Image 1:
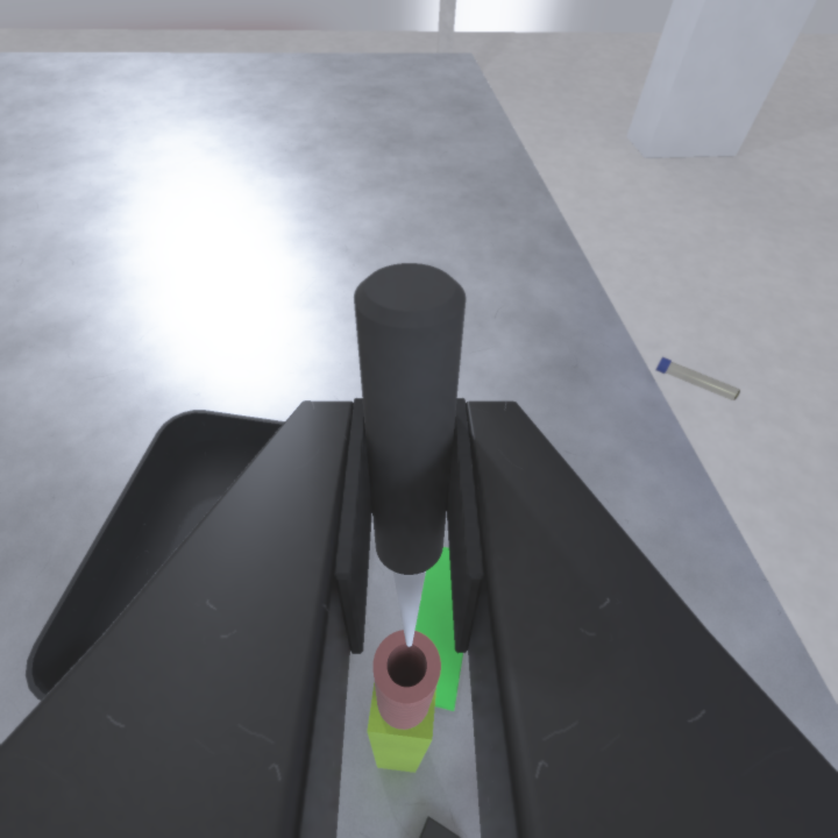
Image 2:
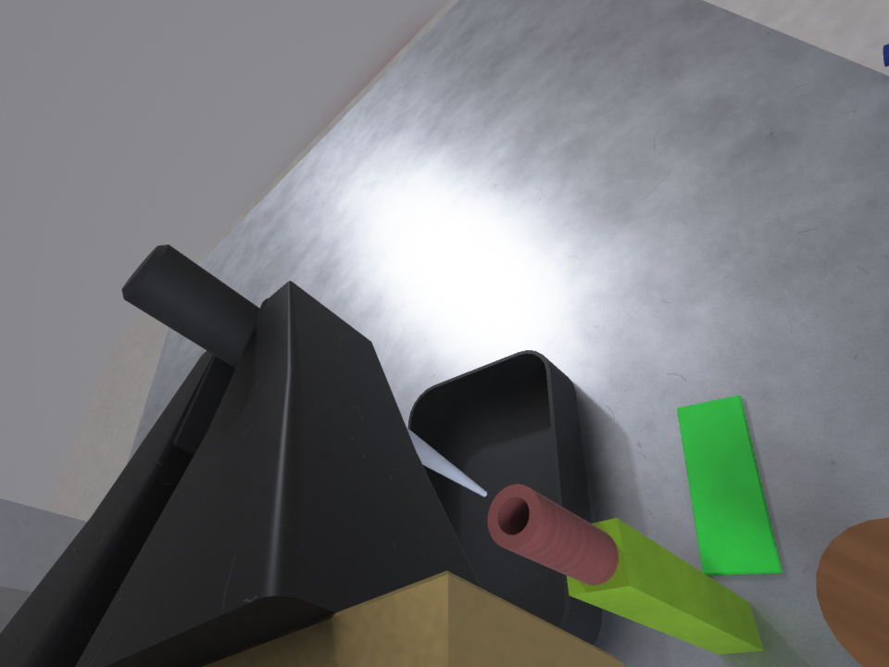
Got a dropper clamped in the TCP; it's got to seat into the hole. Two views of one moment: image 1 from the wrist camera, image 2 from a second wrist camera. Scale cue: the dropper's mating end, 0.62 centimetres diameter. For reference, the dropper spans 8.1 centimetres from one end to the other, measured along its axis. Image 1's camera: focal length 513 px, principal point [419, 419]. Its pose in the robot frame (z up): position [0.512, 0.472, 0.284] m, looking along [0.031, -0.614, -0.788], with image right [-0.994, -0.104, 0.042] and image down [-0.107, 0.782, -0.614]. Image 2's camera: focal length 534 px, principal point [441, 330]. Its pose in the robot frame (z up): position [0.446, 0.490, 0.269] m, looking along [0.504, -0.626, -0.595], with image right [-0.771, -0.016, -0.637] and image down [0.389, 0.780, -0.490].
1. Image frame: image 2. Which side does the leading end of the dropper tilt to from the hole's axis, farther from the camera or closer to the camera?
closer
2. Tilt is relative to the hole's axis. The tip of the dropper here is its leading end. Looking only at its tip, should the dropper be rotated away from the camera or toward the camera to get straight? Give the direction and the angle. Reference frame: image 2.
Away from the camera, 6°
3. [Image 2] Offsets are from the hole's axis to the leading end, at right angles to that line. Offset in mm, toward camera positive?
-1 mm
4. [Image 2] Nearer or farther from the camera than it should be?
farther
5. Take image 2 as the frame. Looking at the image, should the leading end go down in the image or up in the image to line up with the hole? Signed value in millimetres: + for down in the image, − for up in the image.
1
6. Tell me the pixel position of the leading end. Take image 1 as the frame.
[409, 643]
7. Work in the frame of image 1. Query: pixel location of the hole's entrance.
[407, 664]
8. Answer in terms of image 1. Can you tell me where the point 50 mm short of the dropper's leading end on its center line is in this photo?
[409, 494]
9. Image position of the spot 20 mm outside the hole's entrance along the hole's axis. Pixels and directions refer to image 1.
[409, 639]
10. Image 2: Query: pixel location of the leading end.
[485, 494]
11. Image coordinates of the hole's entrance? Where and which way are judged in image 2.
[513, 515]
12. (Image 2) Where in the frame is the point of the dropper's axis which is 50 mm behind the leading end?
[307, 377]
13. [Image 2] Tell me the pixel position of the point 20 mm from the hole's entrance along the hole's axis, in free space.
[460, 488]
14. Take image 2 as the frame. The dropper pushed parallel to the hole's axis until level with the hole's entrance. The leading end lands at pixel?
[512, 508]
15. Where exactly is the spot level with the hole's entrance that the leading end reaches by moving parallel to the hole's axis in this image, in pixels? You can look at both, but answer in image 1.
[407, 656]
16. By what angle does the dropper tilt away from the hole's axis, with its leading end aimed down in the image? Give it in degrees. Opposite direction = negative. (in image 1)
7
